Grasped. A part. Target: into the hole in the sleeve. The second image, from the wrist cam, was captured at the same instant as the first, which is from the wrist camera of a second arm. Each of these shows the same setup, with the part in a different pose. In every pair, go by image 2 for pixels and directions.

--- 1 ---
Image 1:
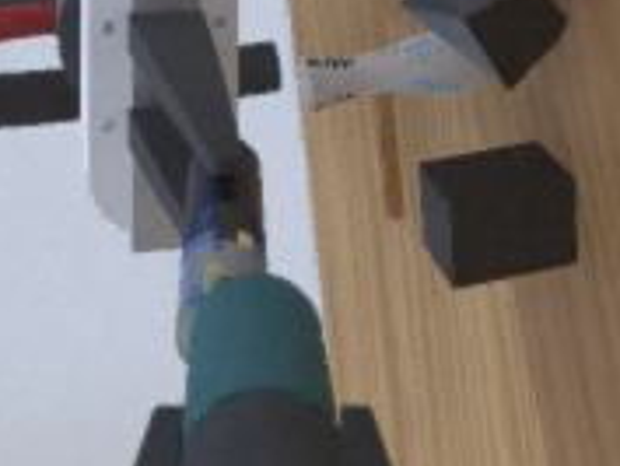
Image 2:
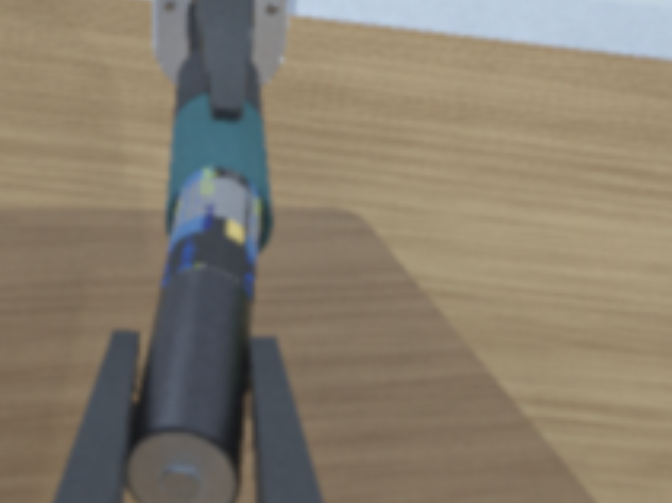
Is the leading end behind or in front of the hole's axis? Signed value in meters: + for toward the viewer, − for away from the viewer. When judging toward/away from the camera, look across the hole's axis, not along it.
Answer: +0.0061
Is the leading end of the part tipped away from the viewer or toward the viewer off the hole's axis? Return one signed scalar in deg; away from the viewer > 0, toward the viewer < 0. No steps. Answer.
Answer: 0
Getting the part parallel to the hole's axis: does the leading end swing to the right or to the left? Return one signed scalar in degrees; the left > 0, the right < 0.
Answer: +6
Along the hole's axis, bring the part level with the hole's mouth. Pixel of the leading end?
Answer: (219,200)
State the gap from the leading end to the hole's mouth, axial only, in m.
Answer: 0.0009

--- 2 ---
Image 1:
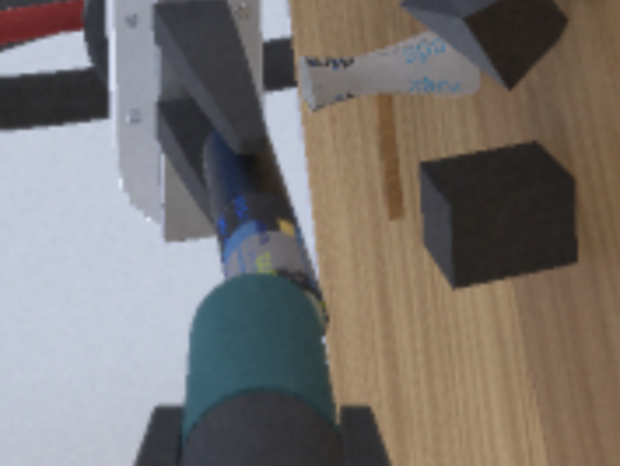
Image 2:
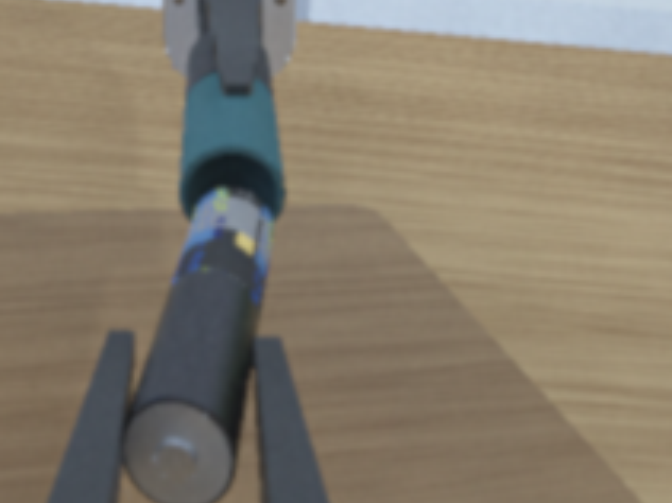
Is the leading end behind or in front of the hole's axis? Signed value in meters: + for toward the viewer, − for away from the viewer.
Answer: -0.0051
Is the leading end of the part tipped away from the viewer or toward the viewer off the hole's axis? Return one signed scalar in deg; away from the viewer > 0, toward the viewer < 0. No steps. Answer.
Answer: +7
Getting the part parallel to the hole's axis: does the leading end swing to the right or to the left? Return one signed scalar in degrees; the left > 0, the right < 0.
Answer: +9
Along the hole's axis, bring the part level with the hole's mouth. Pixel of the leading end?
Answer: (233,214)
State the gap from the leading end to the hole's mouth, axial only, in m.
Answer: 0.0043

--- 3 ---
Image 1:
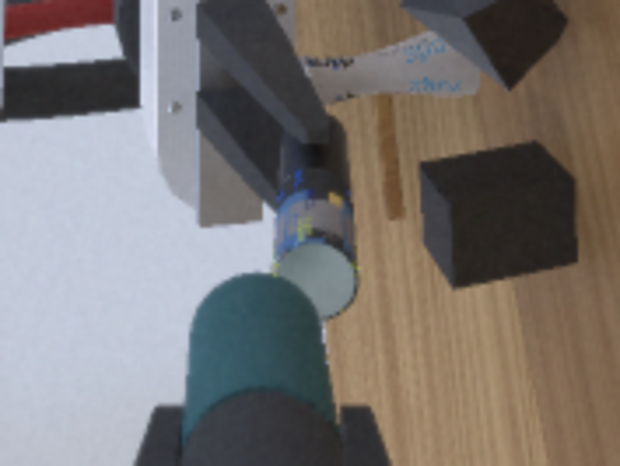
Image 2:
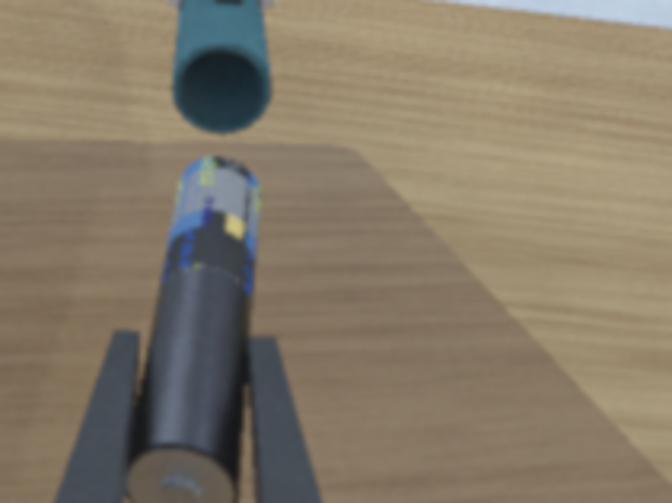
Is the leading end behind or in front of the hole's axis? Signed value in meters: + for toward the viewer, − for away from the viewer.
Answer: -0.0128
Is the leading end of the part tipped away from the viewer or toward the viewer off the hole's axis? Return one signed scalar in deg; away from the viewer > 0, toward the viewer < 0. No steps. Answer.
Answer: -5
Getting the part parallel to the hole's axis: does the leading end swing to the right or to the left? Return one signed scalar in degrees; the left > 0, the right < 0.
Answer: +6
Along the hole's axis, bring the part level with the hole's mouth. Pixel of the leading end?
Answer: (219,137)
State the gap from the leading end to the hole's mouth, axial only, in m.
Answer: 0.0203

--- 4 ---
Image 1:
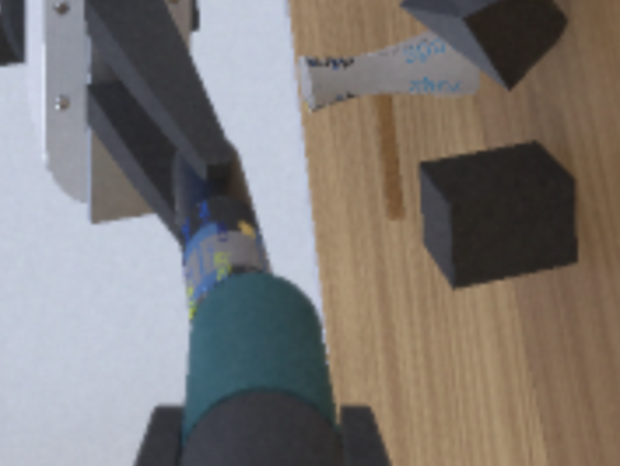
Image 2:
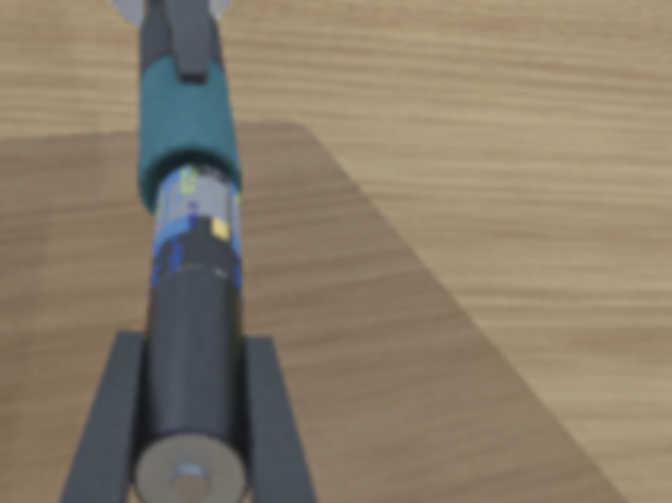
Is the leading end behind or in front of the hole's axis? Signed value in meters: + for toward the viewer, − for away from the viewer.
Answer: +0.0033
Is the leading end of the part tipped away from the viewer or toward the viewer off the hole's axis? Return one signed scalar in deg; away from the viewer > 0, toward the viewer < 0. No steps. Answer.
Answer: +7
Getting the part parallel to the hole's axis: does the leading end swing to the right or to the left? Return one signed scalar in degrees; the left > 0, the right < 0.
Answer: +4
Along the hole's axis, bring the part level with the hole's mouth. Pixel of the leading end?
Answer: (196,174)
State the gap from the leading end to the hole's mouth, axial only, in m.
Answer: 0.0083

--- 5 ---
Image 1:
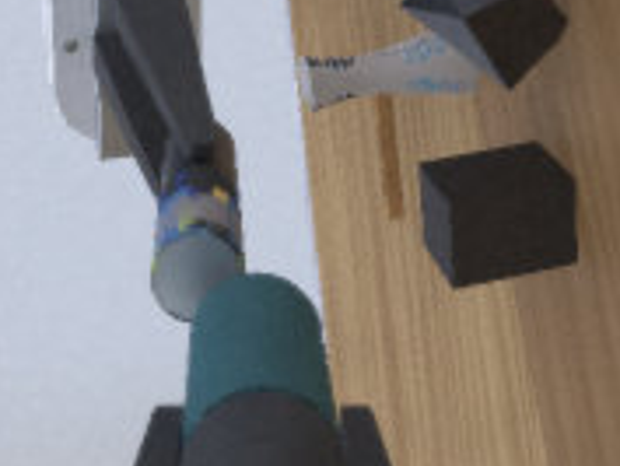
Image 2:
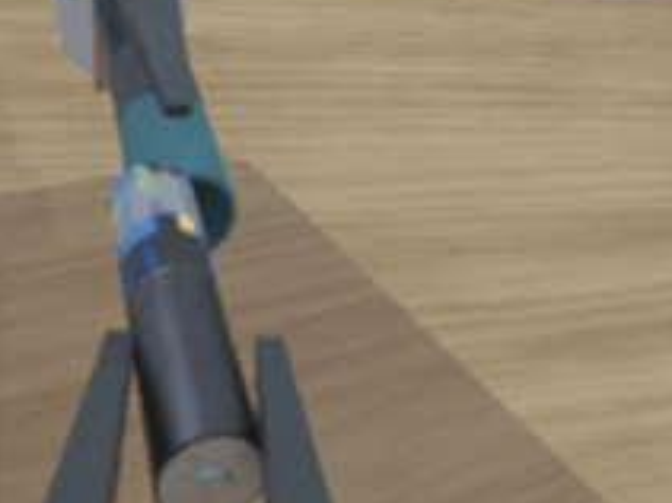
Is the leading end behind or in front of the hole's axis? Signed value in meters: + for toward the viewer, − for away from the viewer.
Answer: +0.0126
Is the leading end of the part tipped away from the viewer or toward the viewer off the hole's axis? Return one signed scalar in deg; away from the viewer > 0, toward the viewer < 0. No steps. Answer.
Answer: +1
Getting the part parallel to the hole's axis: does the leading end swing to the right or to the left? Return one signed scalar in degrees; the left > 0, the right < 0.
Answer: 0
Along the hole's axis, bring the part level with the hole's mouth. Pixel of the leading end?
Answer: (147,184)
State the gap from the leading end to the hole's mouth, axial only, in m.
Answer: 0.0043
